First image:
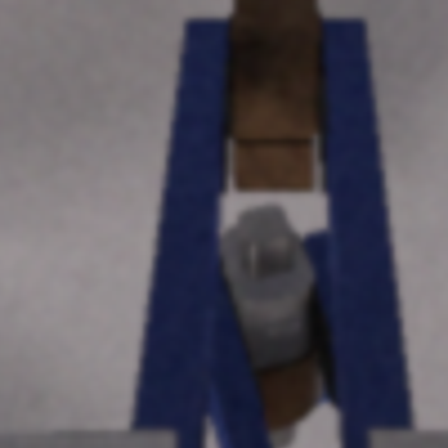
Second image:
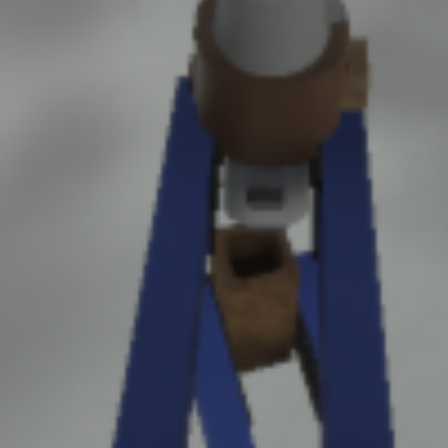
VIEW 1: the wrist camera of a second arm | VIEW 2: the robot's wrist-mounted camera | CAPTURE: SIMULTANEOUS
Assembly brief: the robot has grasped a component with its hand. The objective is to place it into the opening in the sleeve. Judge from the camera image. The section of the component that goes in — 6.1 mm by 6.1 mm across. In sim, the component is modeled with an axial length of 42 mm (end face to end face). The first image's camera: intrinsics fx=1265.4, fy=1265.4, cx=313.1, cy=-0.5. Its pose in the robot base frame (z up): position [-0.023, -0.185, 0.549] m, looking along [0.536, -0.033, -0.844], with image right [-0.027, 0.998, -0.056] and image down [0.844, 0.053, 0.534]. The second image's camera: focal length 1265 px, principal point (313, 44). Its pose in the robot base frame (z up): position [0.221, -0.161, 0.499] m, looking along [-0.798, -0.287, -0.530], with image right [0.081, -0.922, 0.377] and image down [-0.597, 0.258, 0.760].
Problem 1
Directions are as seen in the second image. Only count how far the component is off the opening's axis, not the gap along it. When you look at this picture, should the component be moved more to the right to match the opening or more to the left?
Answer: left
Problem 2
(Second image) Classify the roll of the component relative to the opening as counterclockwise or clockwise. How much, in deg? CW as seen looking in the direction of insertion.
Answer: Clockwise, 19°
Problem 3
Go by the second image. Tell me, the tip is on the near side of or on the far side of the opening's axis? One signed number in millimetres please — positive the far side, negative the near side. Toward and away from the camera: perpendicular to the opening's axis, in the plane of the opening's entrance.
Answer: -0.1
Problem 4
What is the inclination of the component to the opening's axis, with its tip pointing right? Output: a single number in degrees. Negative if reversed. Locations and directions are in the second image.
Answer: 0
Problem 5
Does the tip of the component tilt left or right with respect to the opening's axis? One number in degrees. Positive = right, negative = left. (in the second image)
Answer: 0
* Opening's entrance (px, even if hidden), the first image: (274, 164)
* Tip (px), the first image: (265, 223)
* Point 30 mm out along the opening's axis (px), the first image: (273, 323)
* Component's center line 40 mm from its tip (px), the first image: (265, 410)
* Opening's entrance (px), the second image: (254, 252)
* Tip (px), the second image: (265, 210)
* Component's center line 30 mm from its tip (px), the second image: (270, 46)
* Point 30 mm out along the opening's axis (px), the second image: (258, 106)
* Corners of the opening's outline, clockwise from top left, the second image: (220, 236), (272, 223), (288, 268), (235, 282)
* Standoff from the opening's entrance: 9.8 mm
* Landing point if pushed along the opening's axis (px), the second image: (263, 253)
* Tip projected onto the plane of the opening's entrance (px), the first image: (265, 166)
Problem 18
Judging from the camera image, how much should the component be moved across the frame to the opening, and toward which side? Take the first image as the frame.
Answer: 1.2 mm toward the right
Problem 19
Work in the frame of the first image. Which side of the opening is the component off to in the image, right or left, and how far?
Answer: Left, 1.2 mm
